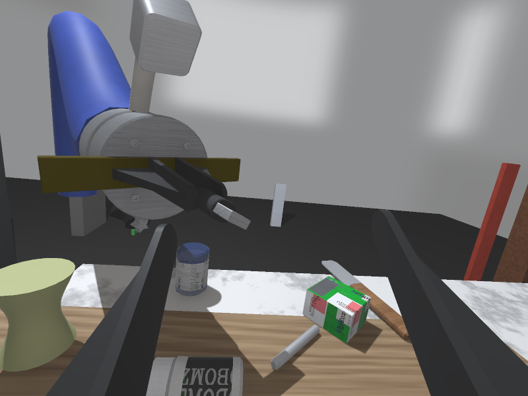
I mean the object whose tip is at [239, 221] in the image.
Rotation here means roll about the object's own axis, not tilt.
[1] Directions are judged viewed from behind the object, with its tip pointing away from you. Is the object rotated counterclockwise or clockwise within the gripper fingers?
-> counterclockwise
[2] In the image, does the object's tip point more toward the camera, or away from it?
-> toward
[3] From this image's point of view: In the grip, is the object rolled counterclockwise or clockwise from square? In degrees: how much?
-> clockwise, 31°
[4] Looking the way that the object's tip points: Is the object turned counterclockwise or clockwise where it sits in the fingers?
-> counterclockwise
